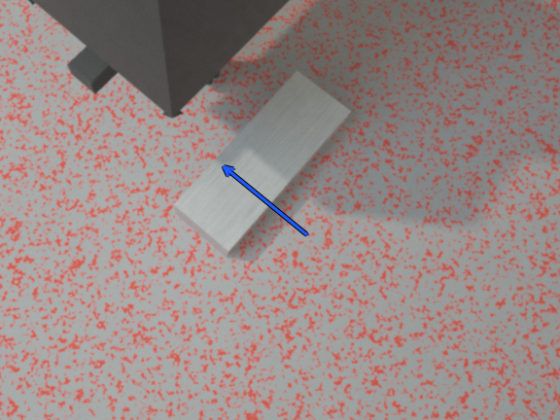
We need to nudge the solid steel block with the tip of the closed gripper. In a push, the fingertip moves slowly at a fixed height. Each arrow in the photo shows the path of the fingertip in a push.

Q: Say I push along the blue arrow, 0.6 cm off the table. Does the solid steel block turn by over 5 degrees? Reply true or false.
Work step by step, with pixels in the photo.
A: The push goes from (306, 234) to (224, 167).
In the photo, it goes mostly left.
The center of mass is at (262, 163).
The push's line passes below the center of mass.
Pushing left, below the center of mass, turns it clockwise.
Answer: true
